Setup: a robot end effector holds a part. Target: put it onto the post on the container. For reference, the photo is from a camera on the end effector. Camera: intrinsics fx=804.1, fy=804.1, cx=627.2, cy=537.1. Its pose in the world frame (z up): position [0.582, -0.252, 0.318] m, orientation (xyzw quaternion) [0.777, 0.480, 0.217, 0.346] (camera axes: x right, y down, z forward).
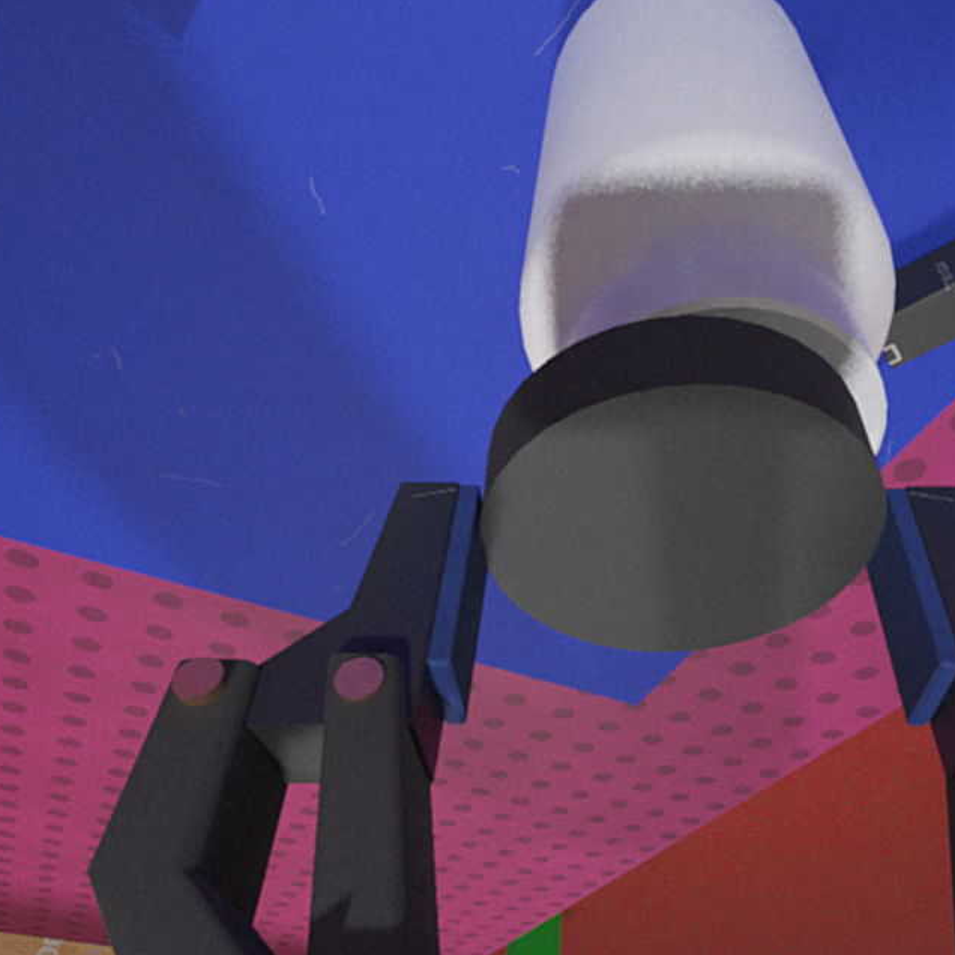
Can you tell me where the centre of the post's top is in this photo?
x=720, y=445
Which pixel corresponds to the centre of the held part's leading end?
x=675, y=473
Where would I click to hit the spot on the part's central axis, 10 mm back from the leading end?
x=681, y=529
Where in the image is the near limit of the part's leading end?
x=655, y=316
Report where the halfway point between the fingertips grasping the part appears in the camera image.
x=680, y=519
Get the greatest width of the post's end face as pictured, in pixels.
319
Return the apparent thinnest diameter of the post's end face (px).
237
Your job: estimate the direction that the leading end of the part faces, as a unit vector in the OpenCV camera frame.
[-0.04, -0.76, 0.65]
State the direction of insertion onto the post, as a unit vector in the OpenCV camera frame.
[-0.01, -0.74, 0.67]
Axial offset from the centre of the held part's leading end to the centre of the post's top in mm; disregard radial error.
5.2 mm
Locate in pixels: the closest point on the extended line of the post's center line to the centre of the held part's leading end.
x=723, y=471
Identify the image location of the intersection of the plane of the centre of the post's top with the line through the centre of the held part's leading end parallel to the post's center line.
x=673, y=447
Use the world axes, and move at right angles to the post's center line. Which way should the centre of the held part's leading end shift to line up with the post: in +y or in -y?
+y
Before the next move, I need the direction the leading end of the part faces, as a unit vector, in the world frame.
[-0.04, -0.02, -1.00]
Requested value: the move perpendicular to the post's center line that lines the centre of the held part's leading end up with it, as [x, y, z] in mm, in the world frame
[2.6, 5.9, 0.0]
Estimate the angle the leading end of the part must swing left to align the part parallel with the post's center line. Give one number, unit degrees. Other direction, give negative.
-2
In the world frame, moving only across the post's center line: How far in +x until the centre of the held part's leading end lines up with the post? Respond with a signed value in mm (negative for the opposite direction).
2.6
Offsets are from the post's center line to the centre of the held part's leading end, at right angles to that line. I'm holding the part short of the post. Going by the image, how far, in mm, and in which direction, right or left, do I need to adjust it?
6.4 mm, right
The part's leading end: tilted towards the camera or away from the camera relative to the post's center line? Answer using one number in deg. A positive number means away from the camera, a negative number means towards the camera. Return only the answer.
-2
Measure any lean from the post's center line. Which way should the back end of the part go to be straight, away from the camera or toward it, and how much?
Toward the camera, 2 degrees.
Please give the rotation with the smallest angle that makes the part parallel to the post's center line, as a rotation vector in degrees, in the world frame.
[1, -2, 0]
